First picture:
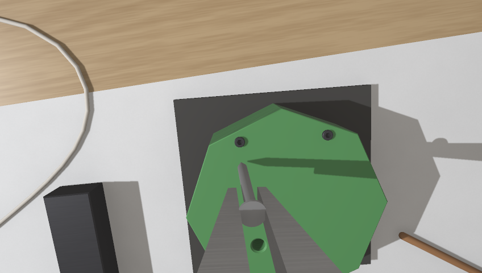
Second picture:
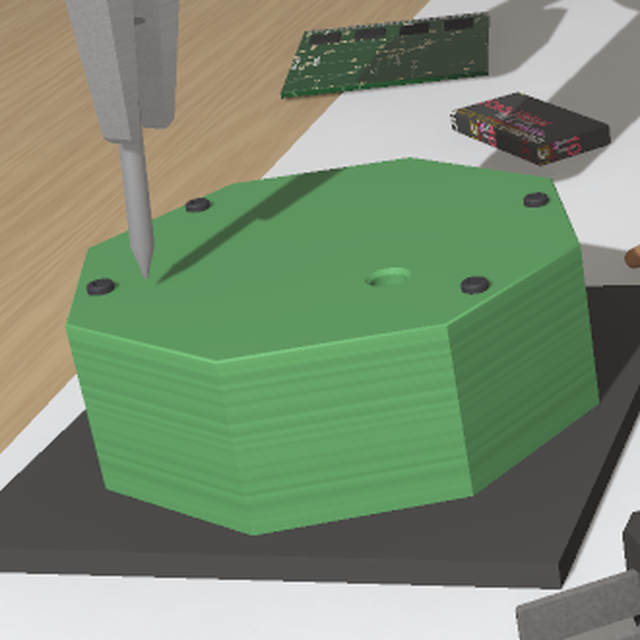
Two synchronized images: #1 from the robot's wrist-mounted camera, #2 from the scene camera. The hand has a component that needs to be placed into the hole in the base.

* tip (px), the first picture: [241, 162]
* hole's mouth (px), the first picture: [258, 245]
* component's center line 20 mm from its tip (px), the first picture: [245, 182]
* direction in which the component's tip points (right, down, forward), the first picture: [-0.08, -0.27, 0.96]
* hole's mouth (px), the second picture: [387, 276]
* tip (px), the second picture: [146, 278]
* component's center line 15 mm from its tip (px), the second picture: [136, 190]
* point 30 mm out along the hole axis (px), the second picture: [357, 98]
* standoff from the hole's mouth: 2.2 mm
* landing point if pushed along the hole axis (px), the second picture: [149, 290]
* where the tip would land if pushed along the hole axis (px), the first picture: [241, 161]

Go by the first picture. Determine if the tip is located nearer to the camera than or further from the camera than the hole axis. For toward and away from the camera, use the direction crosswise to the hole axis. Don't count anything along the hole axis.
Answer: nearer

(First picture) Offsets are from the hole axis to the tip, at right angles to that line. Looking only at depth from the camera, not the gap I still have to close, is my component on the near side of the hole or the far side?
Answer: It's on the near side.

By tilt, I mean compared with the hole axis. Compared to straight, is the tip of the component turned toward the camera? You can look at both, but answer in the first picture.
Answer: Yes

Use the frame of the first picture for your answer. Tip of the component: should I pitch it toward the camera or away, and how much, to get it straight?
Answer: Away, 5.4°

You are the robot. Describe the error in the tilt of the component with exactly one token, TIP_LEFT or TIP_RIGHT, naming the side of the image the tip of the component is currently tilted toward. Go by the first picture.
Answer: TIP_LEFT

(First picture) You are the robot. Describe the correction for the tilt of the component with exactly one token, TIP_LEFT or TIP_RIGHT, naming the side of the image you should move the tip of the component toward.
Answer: TIP_RIGHT

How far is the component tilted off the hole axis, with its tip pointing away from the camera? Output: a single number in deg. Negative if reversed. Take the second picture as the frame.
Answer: -0.1
